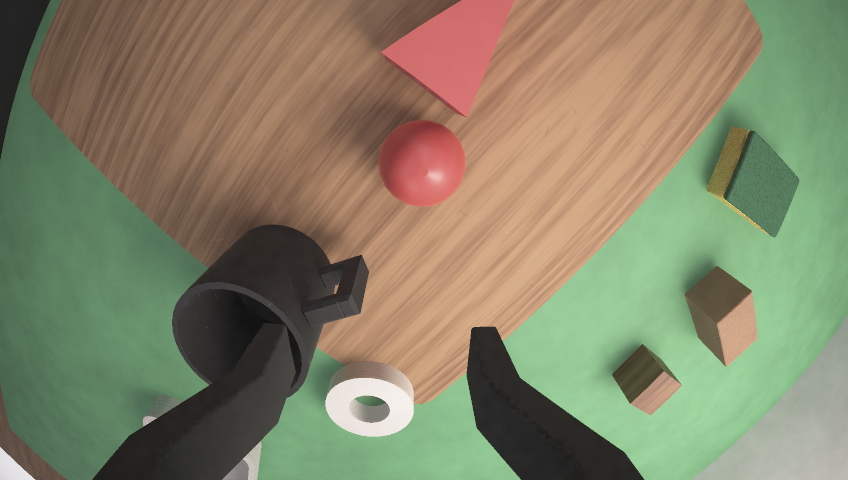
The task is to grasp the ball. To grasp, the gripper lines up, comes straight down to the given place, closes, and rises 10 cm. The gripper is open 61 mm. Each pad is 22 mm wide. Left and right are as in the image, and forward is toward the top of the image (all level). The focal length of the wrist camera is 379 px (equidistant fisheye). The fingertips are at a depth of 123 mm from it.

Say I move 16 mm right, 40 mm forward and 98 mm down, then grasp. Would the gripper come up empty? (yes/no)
no
